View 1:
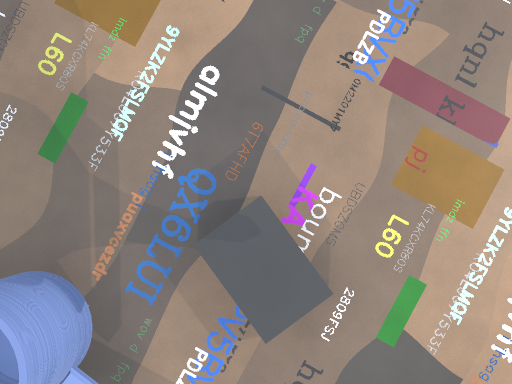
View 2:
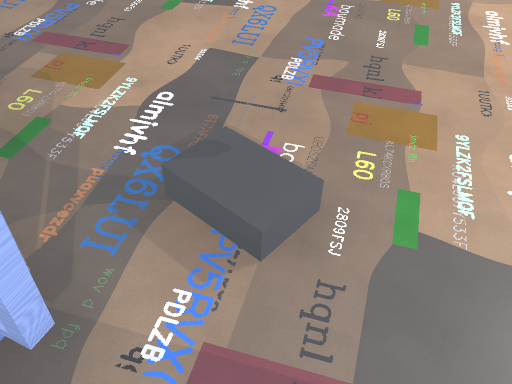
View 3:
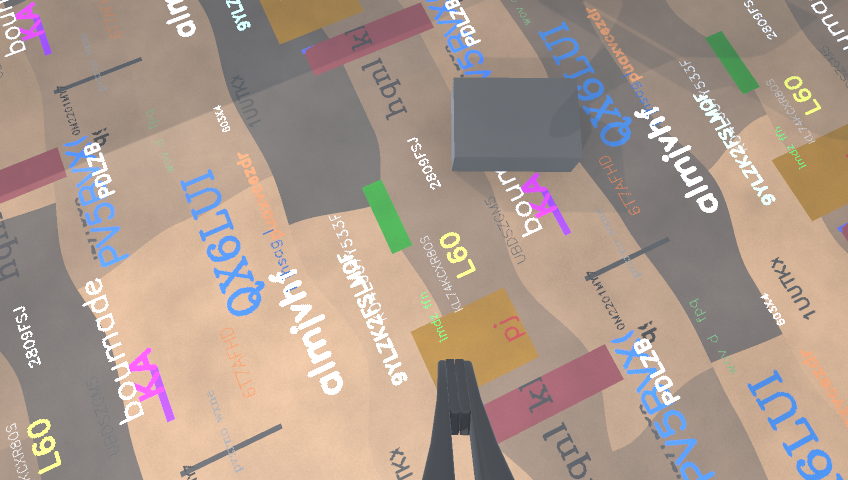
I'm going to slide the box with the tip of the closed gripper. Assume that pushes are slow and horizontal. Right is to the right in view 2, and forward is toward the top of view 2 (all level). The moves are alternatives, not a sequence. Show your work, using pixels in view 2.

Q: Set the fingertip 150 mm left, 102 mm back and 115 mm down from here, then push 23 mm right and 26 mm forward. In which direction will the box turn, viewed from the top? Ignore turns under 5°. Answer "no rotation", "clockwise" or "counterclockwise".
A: Center of mass: (241, 187)
Path: (176, 235) to (227, 198)
Looking along the push, its line passes 1 mm left of the center of mass.
That leaves almost no lever to turn it.
Answer: no rotation

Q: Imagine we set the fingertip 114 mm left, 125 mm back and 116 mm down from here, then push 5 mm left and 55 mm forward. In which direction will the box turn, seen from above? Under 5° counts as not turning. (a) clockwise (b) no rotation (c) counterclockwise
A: Center of mass: (241, 187)
Path: (250, 276) to (242, 193)
The line of the push goes through the center of mass.
The fingertip meets that side 47° from head-on, so it slides along it, and the force ends up right of the center of mass.
That turns it counterclockwise.
Answer: c

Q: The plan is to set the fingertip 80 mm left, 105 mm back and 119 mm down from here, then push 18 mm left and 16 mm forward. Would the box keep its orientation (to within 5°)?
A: Center of mass: (241, 187)
Path: (321, 248) to (281, 223)
Looking along the push, its line passes 1 mm left of the center of mass.
That leaves almost no lever to turn it.
Answer: Yes.

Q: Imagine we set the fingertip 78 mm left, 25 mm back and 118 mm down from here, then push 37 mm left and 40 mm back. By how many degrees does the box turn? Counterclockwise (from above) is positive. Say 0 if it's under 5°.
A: Center of mass: (241, 187)
Path: (312, 145) to (250, 188)
The line of the push goes through the center of mass.
That leaves almost no lever to turn it.
Answer: 0
